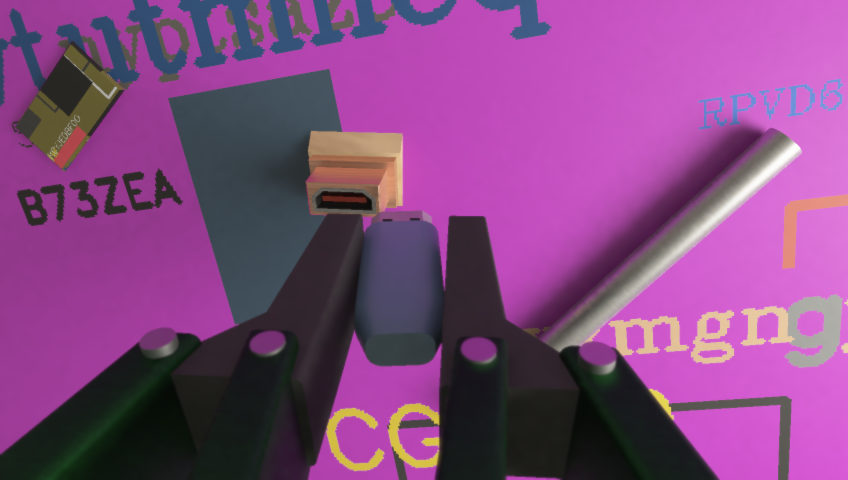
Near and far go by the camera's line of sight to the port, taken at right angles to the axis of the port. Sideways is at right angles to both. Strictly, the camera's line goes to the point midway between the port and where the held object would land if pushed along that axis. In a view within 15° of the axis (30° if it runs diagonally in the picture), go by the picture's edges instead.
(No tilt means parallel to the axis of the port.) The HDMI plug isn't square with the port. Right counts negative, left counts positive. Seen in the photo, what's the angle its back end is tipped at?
-9.2°
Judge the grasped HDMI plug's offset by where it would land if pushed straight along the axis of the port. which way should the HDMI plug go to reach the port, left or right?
left
